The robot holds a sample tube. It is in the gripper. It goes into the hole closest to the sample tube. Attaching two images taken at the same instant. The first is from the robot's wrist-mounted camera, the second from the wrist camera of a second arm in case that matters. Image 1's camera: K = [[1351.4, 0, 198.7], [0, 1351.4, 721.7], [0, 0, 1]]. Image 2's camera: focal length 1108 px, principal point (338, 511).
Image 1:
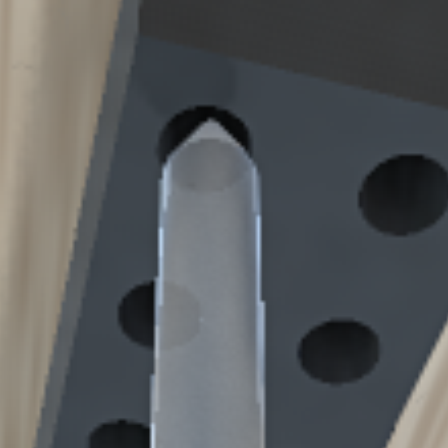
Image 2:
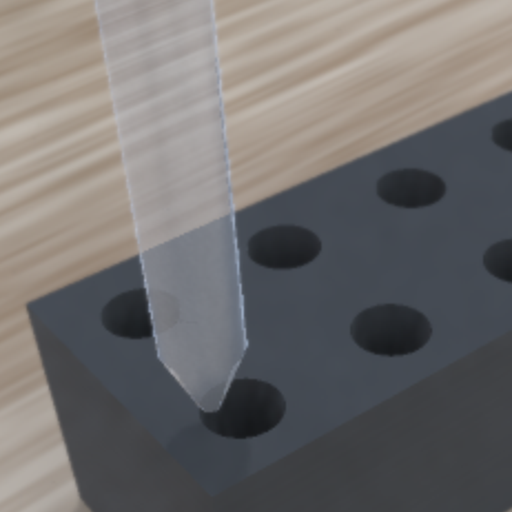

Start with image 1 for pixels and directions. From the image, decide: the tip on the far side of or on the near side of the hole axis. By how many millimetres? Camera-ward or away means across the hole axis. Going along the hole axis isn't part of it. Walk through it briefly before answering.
Image 1: tip at (210, 131), hole at (205, 150)
Image 2: tip at (210, 404), hole at (242, 407)
Let g be the gap along the axis, d the offset away from image 1's camera, and s the offset to the right in image 1
s ≈ 0.8 mm
In image 1 it looks -2.5 mm out along the axis: 0.55 g + 0.84 d = -2.5
In image 2 it looks -4.9 mm across the axis (right is positive): 0.72 d - 0.69 s = -4.9
Solving: g = 4.7 mm, d = -6.0 mm
Answer: Near side, 6.0 mm
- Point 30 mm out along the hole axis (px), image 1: (203, 283)
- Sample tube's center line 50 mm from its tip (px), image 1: (208, 374)
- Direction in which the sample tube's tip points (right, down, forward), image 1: [0.01, -0.83, 0.56]
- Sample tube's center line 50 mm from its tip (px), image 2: (168, 103)
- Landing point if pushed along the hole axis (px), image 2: (213, 426)
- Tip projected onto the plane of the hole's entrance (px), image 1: (210, 112)

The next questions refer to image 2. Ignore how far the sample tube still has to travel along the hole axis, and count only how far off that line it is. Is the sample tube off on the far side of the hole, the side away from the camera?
No

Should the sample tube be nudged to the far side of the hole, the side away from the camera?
Yes
